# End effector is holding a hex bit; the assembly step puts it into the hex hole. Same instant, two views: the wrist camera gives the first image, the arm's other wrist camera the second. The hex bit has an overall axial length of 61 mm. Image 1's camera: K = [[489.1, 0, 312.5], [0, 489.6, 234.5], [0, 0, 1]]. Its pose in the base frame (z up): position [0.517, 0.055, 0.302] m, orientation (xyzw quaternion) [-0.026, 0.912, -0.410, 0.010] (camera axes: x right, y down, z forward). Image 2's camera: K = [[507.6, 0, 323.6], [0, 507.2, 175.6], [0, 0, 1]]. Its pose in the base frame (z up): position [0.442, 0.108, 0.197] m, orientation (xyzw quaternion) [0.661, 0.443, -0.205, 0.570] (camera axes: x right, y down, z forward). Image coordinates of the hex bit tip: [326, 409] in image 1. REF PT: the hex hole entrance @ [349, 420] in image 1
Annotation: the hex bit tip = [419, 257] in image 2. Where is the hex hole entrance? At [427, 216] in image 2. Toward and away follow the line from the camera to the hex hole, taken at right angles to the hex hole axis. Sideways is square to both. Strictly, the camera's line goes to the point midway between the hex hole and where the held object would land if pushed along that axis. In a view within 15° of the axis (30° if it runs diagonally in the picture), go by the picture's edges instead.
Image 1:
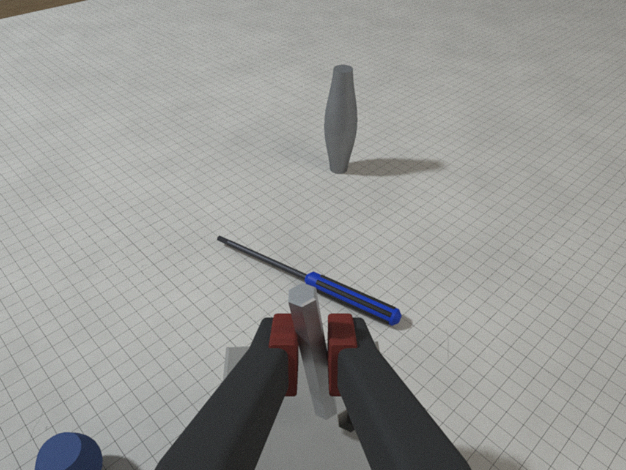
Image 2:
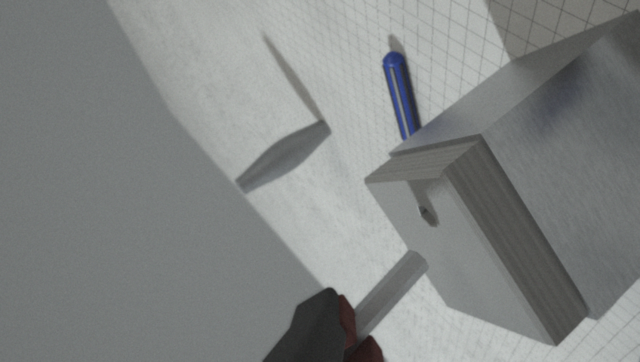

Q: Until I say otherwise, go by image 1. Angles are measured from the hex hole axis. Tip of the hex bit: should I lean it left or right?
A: Left.

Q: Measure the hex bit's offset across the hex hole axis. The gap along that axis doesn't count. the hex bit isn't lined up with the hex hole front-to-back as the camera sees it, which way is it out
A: forward, toward the camera

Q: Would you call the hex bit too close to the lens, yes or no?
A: Yes

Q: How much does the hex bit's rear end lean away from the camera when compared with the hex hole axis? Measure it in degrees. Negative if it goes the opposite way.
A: -0.9

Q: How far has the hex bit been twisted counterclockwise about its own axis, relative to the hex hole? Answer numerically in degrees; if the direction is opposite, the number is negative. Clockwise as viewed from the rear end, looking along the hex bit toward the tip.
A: -2.9
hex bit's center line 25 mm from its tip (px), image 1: [317, 368]
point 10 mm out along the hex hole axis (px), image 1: [350, 405]
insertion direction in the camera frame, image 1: [0.00, 0.75, 0.66]
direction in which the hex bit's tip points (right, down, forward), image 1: [0.12, 0.74, 0.66]
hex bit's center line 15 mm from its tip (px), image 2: [388, 292]
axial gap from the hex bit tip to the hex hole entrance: 10.3 mm
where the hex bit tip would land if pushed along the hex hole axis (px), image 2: [442, 238]
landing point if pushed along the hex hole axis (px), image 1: [325, 423]
